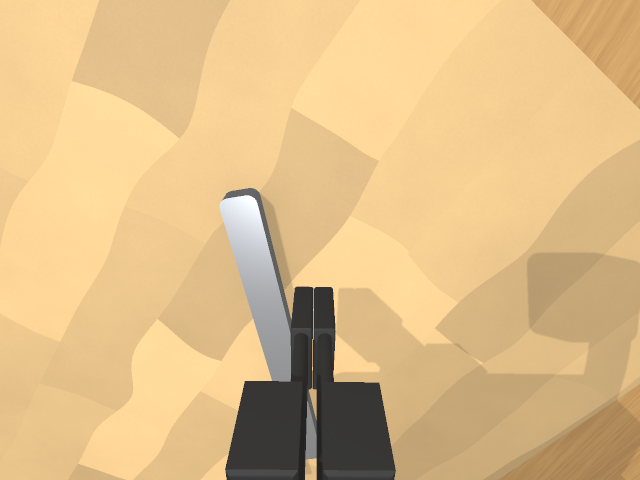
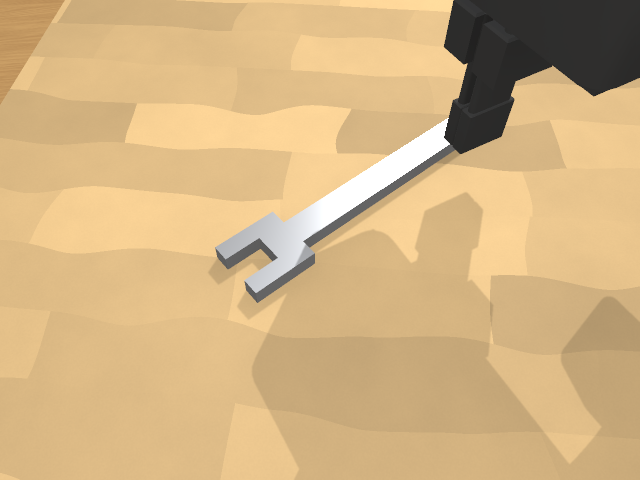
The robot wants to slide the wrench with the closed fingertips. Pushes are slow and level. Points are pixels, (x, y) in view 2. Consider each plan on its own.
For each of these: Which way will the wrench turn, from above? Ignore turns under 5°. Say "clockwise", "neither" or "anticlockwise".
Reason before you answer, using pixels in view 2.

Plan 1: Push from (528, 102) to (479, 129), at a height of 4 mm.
Center of mass: (364, 191)
The line of the push goes through the center of mass.
That leaves almost no lever to turn it.
Answer: neither

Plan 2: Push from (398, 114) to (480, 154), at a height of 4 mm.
Center of mass: (364, 191)
Looking along the push, its line passes 61 mm left of the center of mass.
Pushing on the left turns it clockwise.
Answer: clockwise

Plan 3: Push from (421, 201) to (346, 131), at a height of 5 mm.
Center of mass: (364, 191)
Looking along the push, its line passes 19 mm right of the center of mass.
Pushing on the right turns it counterclockwise.
Answer: anticlockwise

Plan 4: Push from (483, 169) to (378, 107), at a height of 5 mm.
Center of mass: (364, 191)
Looking along the push, its line passes 55 mm right of the center of mass.
Pushing on the right turns it counterclockwise.
Answer: anticlockwise

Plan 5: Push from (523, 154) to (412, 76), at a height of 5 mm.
Center of mass: (364, 191)
Looking along the push, its line passes 86 mm right of the center of mass.
Pushing on the right turns it counterclockwise.
Answer: anticlockwise

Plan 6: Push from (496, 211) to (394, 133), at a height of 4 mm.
Center of mass: (364, 191)
Looking along the push, its line passes 43 mm right of the center of mass.
Pushing on the right turns it counterclockwise.
Answer: anticlockwise
